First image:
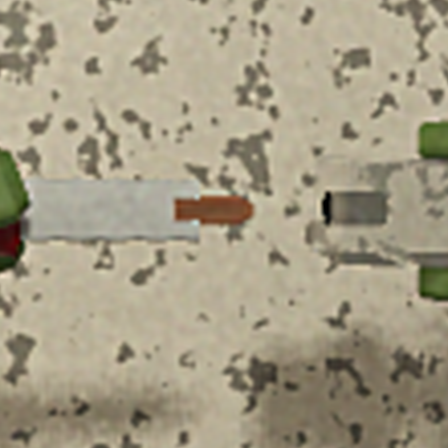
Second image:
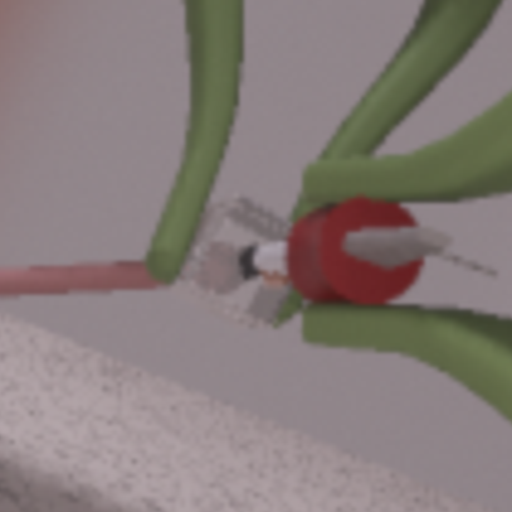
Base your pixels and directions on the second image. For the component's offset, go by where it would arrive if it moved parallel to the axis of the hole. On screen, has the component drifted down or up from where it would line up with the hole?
Down
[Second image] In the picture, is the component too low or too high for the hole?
It's too low in the picture.
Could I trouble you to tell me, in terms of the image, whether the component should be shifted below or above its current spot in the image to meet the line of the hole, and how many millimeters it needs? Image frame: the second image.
Above, 1.4 mm
